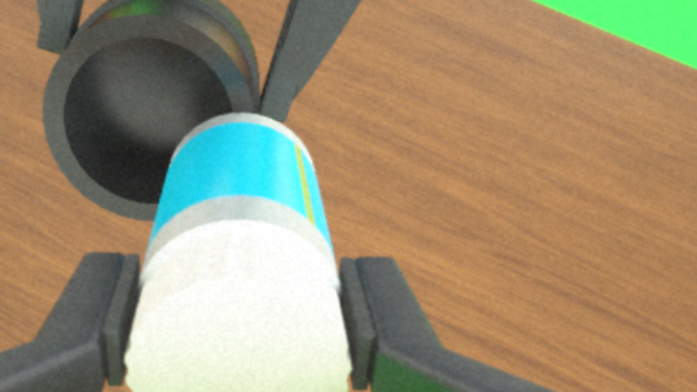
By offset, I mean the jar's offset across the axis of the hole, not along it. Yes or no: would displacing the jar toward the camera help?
Yes

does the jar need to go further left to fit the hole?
yes
